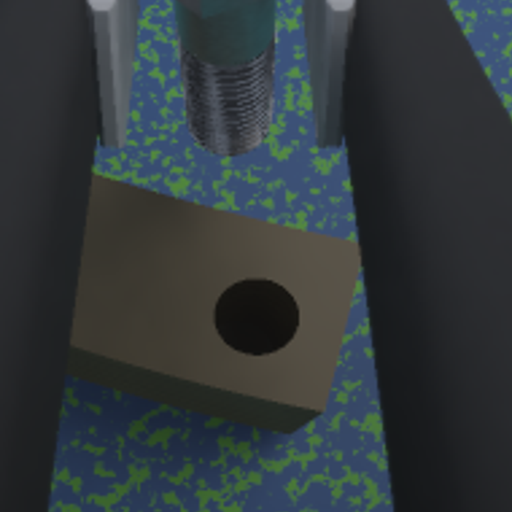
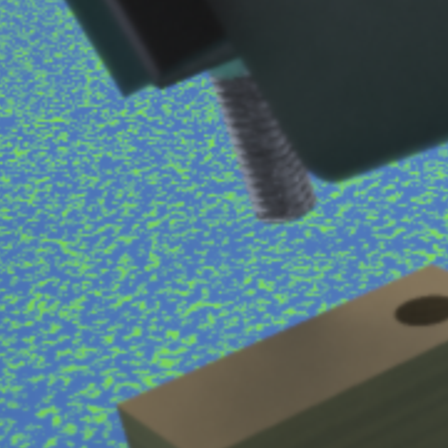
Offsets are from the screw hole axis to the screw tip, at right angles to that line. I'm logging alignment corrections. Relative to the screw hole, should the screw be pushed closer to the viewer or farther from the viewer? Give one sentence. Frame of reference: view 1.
It should be pushed closer to the viewer.
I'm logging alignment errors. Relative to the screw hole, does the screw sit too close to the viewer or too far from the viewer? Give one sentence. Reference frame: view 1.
It sits too far from the viewer.
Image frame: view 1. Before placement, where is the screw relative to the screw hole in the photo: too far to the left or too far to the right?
It's too far to the left.
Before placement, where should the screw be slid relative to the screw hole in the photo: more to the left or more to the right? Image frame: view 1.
It should be slid more to the right.
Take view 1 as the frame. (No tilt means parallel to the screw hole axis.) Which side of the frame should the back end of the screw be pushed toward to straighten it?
Right
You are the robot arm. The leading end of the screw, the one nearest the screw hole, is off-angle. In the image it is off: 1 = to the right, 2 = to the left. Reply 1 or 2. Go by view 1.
1
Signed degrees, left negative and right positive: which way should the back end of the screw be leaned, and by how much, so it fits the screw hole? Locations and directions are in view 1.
+6°
